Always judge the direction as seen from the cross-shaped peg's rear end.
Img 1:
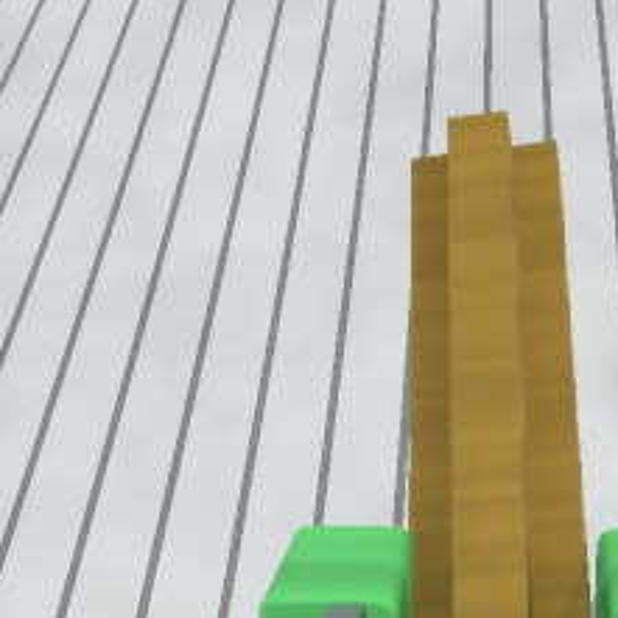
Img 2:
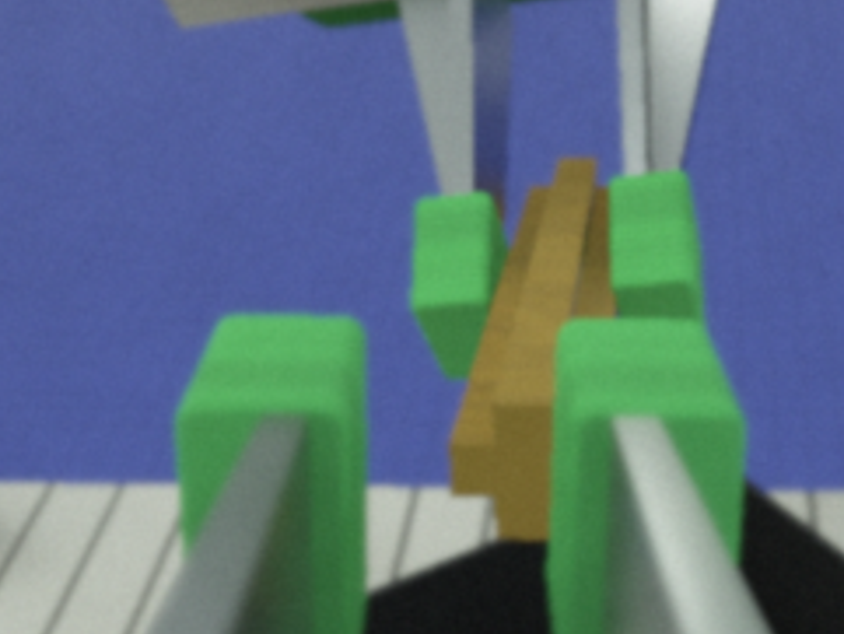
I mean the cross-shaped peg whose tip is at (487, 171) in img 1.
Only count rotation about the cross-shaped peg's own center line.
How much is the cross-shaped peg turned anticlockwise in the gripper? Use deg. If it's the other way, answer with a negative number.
8
